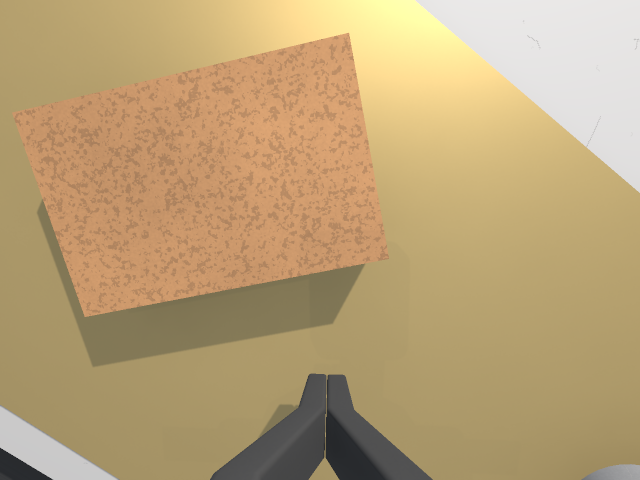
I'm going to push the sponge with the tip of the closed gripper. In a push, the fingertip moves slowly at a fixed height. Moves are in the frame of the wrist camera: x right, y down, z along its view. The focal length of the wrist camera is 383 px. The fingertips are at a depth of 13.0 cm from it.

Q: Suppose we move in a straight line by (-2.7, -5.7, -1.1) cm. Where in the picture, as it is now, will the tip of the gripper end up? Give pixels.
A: (238, 229)

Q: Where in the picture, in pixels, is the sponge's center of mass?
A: (218, 184)

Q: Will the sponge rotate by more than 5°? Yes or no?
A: No

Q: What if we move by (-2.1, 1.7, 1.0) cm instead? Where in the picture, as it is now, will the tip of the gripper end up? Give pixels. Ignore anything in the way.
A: (267, 433)

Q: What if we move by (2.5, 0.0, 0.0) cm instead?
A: (400, 398)
